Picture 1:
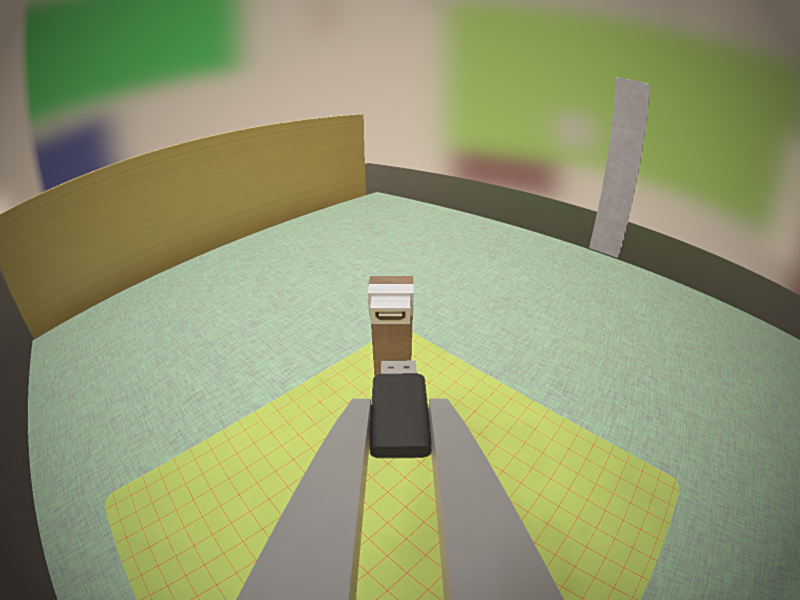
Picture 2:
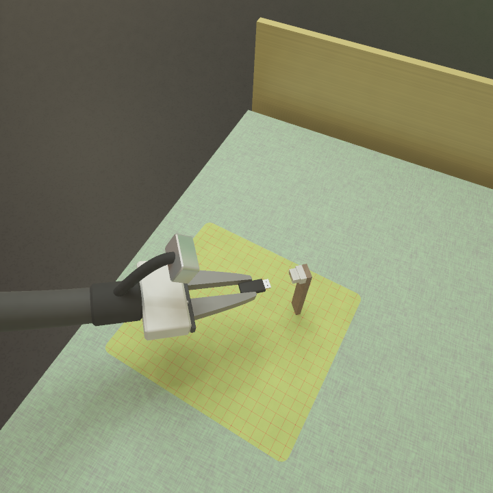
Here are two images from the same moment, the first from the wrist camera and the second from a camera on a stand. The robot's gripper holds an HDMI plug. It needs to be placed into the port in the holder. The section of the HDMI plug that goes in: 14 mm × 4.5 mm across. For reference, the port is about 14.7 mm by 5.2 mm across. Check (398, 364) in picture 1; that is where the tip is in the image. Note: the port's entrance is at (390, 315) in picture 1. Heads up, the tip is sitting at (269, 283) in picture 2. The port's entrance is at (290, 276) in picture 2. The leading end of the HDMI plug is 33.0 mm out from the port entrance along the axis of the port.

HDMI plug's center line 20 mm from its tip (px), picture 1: (399, 400)
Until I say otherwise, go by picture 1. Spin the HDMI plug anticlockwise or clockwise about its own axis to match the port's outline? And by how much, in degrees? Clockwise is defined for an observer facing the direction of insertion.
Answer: 0°
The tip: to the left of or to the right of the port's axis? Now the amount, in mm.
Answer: 4.1 mm right
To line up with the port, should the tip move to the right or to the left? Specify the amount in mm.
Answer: 4.1 mm left
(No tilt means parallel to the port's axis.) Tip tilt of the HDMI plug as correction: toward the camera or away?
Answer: As correction, the tip should be tilted 3° toward the camera.
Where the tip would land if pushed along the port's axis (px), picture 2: (291, 279)
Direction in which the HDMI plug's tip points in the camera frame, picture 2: [0.96, -0.17, 0.22]
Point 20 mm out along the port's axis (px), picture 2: (277, 279)
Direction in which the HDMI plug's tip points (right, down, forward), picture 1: [-0.02, -0.50, 0.86]
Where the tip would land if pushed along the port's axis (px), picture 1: (398, 317)
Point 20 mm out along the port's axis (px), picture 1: (389, 342)
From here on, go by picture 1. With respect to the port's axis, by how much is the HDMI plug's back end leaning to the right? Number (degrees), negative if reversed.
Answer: 1
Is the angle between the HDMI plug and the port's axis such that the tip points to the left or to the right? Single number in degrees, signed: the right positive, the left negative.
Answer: -1
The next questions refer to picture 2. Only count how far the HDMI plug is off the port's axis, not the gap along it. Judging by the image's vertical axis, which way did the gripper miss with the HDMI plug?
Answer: Down
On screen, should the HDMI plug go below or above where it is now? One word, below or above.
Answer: above
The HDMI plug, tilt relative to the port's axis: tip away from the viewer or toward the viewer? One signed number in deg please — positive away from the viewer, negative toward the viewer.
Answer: 3
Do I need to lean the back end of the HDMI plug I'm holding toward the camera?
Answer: No.
